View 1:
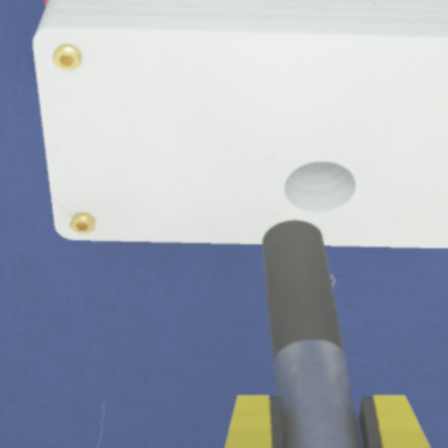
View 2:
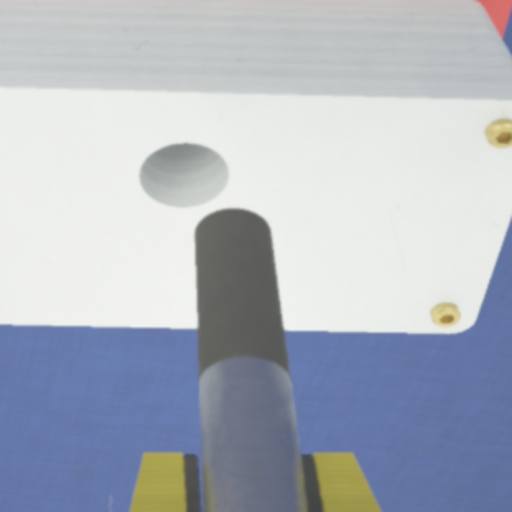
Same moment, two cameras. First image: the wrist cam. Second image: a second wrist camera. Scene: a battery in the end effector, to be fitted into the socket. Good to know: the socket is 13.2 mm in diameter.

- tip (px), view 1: [292, 238]
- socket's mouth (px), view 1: [319, 187]
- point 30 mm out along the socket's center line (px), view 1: [343, 347]
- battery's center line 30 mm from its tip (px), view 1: [318, 428]
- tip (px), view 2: [232, 232]
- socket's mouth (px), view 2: [184, 175]
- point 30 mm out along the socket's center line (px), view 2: [198, 376]
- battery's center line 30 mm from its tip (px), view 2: [251, 469]
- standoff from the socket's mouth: 10.6 mm
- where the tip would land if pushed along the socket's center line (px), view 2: [225, 172]
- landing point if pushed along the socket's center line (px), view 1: [287, 190]

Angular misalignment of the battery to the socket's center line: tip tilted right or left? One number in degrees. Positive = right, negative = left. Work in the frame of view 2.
2

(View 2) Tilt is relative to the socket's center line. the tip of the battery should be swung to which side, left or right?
left

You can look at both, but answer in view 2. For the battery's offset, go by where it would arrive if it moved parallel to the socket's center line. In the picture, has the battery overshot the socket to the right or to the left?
It has overshot to the right.

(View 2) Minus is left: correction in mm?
-6.0 mm

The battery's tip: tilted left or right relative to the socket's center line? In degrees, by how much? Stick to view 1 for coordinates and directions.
left, 2°
